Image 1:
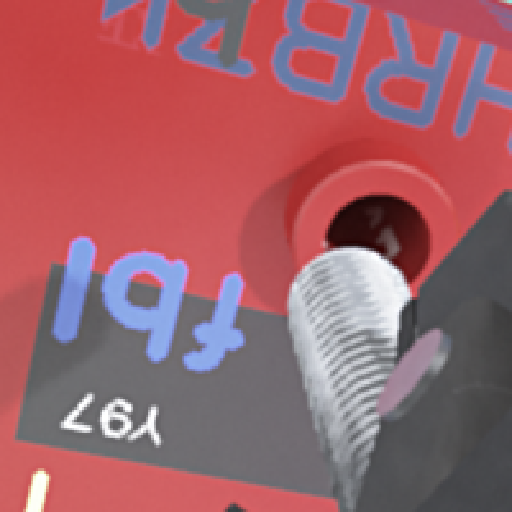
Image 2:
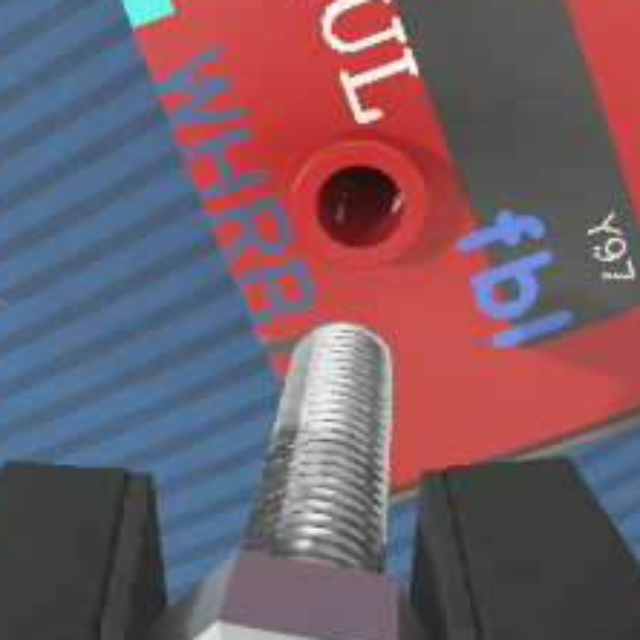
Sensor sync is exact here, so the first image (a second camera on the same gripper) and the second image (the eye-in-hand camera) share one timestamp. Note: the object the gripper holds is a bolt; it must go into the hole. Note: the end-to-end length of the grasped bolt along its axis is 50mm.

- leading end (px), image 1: (347, 303)
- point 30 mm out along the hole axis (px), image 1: (434, 380)
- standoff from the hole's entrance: 26 mm
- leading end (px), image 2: (342, 365)
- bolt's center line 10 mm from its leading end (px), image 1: (366, 356)
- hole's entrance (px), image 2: (359, 207)
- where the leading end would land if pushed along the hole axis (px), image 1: (309, 193)

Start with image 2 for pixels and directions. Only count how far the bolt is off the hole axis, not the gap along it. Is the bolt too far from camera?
Yes
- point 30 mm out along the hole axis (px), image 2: (345, 300)
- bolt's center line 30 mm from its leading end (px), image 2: (315, 544)
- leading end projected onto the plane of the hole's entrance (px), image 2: (355, 272)
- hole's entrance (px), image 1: (378, 245)
